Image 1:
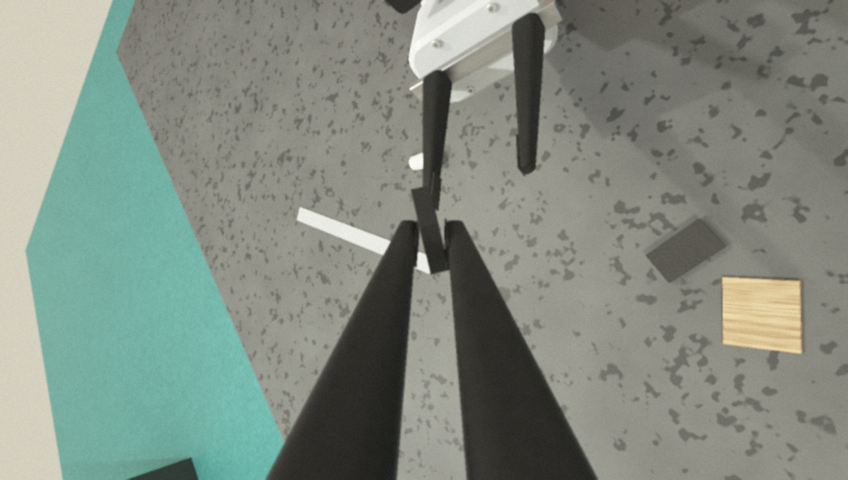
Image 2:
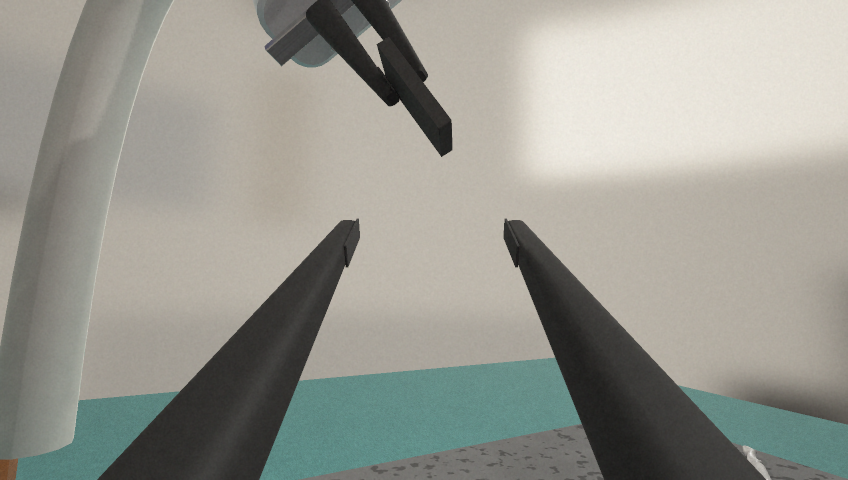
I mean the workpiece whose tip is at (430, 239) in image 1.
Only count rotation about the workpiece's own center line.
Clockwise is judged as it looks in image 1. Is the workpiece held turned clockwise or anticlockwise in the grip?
Anticlockwise
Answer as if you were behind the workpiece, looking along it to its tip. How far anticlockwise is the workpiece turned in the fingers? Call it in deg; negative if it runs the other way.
13.2
